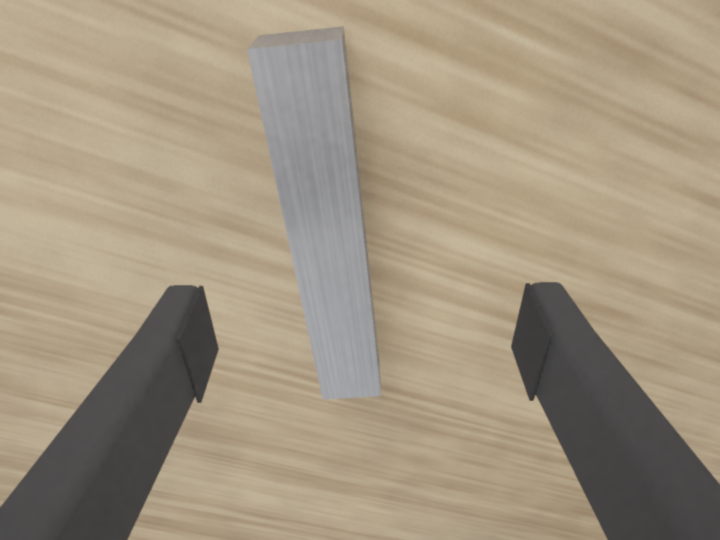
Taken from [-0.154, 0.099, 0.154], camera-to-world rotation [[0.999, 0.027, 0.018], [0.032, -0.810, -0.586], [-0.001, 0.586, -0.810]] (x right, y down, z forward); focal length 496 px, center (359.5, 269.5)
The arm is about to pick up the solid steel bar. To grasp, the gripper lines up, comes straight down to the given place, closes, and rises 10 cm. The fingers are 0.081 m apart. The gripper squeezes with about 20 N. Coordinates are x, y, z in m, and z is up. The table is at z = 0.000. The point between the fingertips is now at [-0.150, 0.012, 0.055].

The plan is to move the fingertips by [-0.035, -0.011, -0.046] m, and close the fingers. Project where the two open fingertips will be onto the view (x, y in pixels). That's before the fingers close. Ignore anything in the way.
[148, 252] and [378, 250]

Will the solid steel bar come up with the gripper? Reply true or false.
true

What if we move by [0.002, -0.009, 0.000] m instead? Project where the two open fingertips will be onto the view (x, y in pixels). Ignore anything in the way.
[222, 341] and [517, 339]

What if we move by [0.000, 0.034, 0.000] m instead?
[190, 204] and [550, 201]

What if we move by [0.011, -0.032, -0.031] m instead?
[278, 329] and [507, 327]
